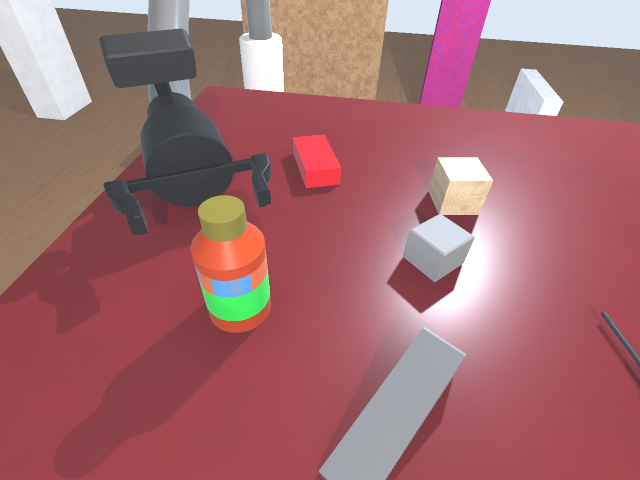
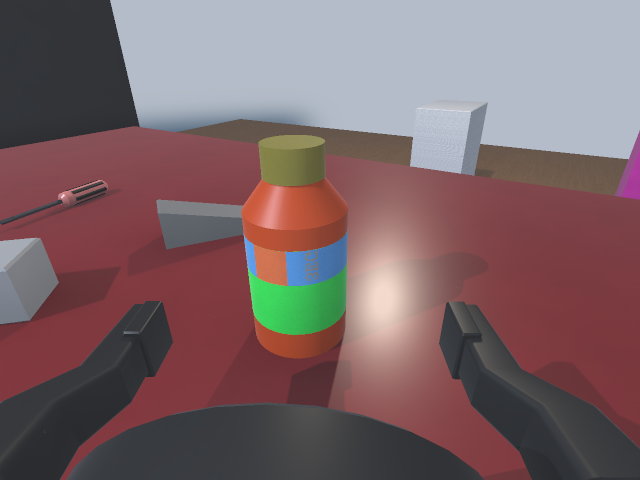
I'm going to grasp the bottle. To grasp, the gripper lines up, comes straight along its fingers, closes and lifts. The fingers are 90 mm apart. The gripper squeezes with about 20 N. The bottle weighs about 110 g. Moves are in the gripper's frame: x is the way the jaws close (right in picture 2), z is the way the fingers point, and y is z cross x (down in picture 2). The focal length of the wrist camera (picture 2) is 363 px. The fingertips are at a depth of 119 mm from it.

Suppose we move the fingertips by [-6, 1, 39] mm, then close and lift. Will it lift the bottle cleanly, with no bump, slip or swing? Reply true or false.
false

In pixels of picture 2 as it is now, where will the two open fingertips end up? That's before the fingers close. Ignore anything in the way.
[191, 263] and [401, 263]

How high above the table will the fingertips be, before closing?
52 mm
